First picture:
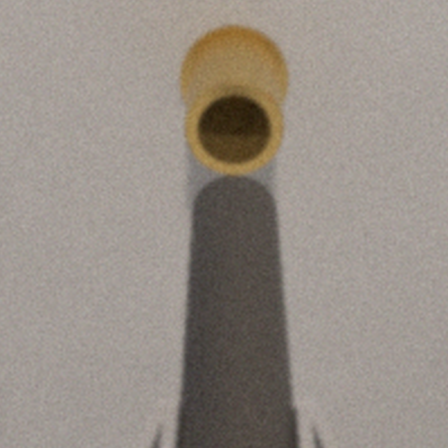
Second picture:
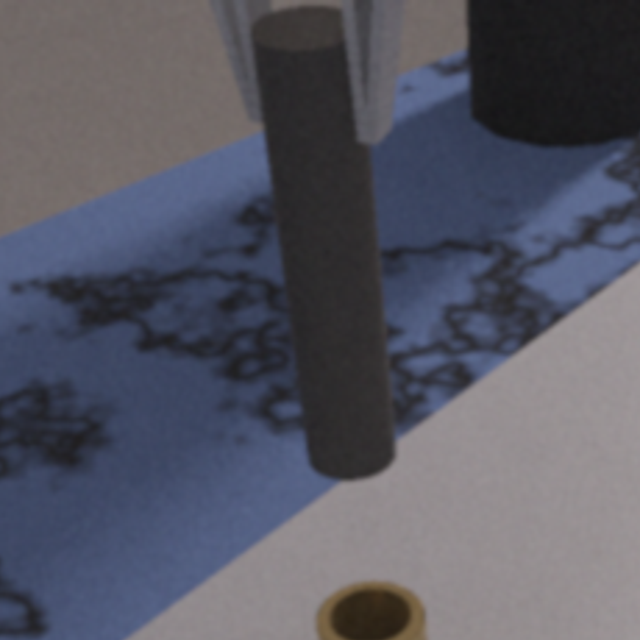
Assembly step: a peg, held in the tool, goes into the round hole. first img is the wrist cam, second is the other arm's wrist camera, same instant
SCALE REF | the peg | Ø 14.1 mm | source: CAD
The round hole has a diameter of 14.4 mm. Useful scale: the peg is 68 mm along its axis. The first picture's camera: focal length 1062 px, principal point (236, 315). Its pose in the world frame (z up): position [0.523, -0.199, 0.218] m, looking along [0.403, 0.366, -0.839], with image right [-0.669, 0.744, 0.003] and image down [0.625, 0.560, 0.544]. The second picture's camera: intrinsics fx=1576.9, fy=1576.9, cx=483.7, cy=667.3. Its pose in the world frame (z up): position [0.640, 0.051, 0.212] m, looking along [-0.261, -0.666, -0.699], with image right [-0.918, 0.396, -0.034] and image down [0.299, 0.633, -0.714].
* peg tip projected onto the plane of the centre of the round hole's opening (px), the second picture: (370, 615)
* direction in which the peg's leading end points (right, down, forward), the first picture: [-0.01, -0.54, 0.84]
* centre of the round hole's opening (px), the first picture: (234, 130)
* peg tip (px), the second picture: (352, 453)
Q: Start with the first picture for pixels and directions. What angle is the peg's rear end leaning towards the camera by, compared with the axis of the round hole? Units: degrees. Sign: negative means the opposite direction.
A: 0
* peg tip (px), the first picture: (234, 213)
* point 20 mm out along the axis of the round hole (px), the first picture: (234, 175)
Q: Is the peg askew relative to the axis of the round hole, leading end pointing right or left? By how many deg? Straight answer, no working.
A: 0 degrees
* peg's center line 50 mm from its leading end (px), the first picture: (236, 399)
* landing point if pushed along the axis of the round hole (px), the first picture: (234, 129)
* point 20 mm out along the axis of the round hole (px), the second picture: (360, 526)
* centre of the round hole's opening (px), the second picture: (370, 615)
